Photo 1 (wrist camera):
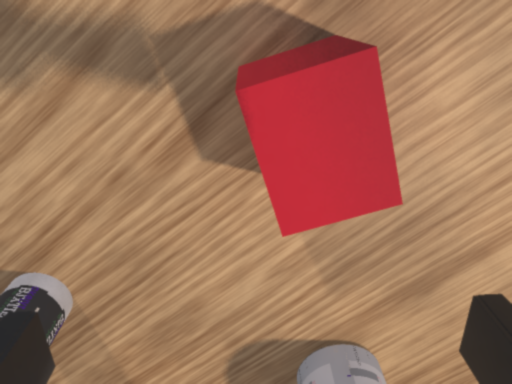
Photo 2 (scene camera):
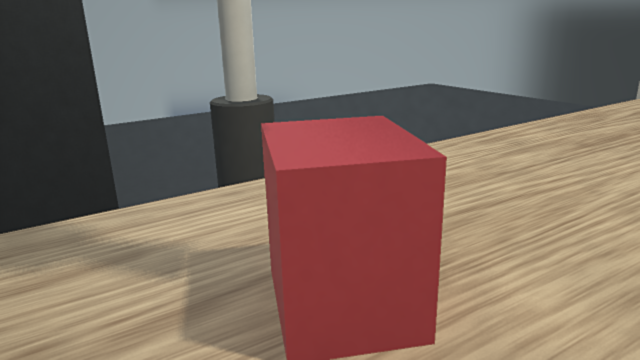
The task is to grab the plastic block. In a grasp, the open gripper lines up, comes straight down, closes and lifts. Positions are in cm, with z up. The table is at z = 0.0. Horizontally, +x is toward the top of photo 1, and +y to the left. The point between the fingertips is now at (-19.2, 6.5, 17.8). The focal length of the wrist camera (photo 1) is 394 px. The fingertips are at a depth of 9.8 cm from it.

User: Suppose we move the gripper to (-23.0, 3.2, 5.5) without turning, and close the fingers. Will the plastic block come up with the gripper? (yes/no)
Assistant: no
